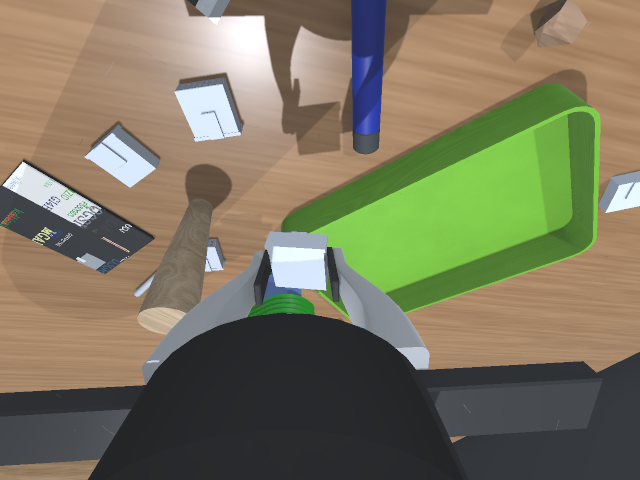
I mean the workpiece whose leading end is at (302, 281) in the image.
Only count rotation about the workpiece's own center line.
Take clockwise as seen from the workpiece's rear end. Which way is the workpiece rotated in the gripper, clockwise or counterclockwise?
Clockwise
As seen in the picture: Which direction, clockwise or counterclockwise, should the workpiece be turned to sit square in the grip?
Counterclockwise
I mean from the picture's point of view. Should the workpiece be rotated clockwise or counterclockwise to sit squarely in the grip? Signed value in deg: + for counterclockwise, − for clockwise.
11
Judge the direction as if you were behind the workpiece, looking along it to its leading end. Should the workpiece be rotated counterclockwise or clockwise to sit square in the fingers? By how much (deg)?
11° counterclockwise
